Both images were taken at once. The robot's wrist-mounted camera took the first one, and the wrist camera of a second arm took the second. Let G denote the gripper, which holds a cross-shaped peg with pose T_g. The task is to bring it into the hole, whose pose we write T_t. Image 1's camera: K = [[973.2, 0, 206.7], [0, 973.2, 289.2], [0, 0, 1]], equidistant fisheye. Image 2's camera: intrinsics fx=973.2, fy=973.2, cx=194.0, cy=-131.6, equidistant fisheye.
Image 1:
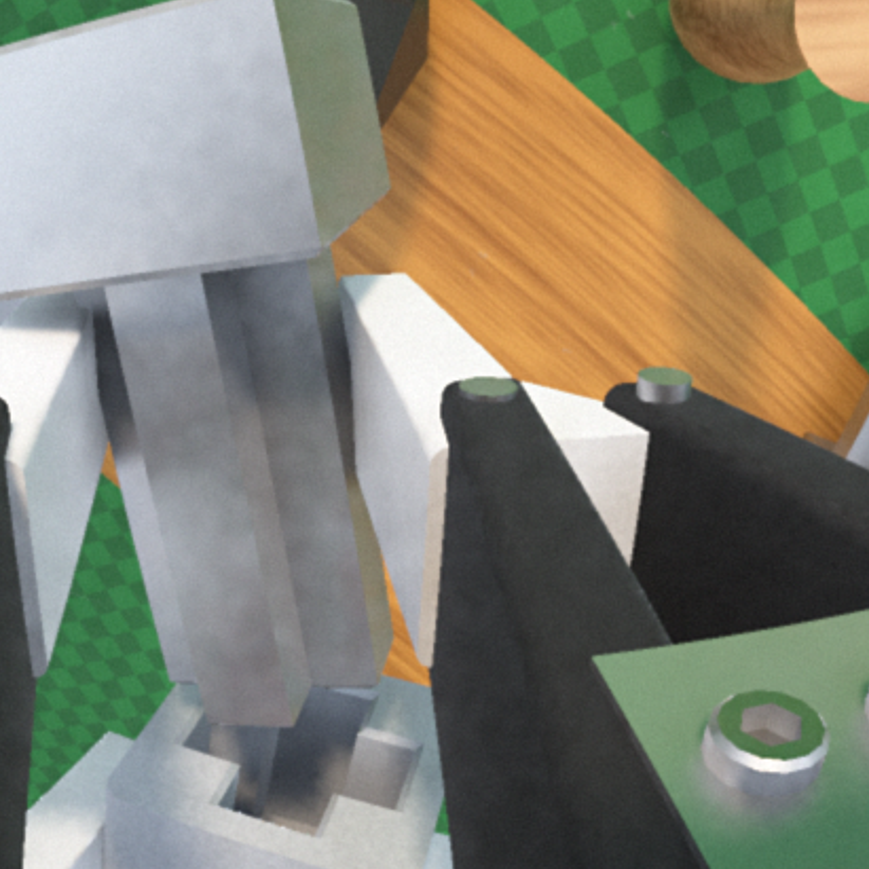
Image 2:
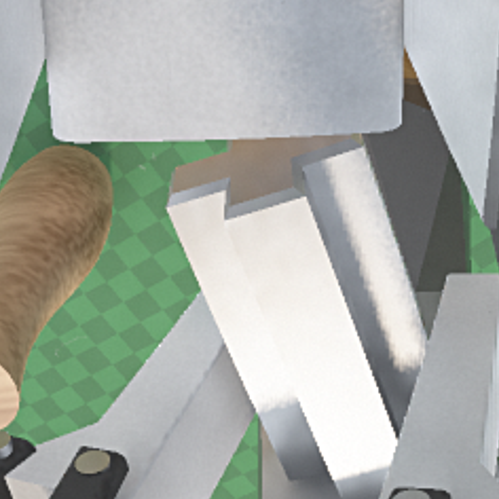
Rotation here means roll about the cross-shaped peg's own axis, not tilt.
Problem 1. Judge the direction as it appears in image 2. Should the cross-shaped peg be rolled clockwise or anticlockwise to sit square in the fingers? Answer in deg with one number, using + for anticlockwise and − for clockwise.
-20
